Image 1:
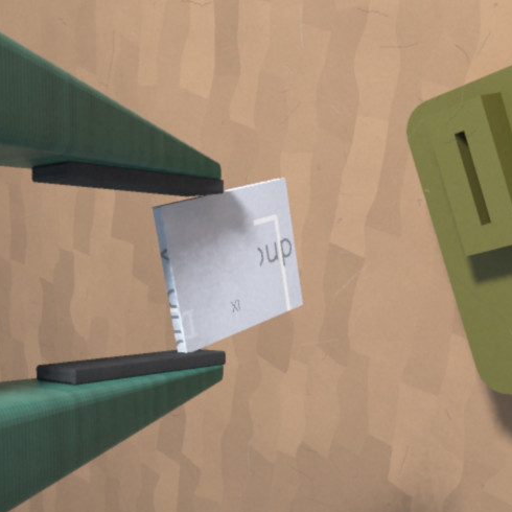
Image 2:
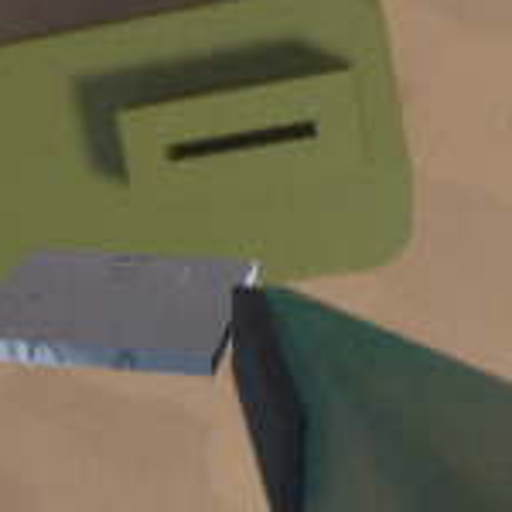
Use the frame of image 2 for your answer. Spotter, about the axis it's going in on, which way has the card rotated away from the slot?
Clockwise
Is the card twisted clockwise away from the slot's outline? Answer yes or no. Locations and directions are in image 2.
Yes
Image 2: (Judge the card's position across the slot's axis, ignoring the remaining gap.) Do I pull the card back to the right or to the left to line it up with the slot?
right
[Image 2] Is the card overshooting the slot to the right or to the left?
left
